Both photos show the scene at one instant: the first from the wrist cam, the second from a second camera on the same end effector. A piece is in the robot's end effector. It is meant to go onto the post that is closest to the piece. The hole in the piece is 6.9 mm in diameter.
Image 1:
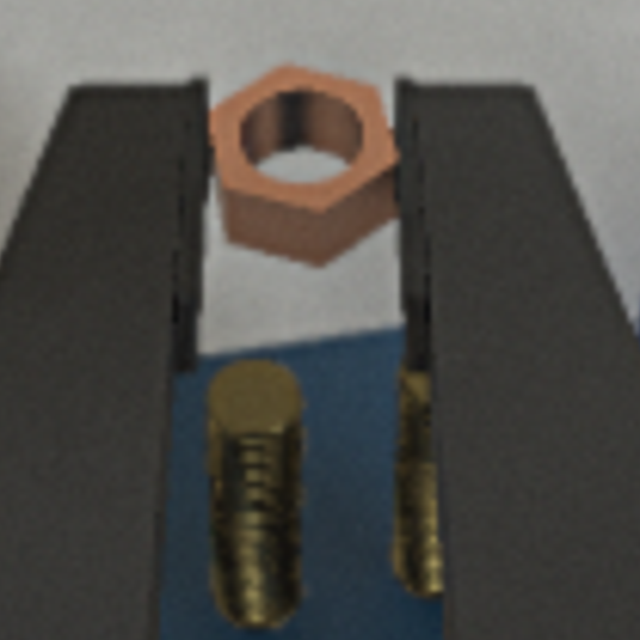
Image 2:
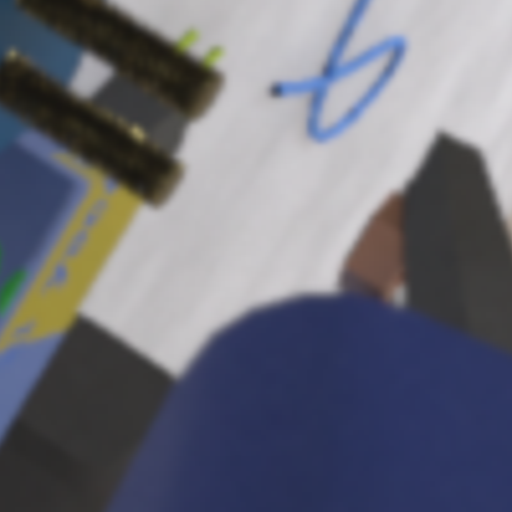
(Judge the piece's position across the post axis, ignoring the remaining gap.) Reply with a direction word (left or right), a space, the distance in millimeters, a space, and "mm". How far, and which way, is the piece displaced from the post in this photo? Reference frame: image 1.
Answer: right 2.9 mm
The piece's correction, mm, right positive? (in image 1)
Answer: -2.9 mm
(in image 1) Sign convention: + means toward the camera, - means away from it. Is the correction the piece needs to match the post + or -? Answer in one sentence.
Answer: The correction is -.
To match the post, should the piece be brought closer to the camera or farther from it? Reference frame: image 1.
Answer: Farther
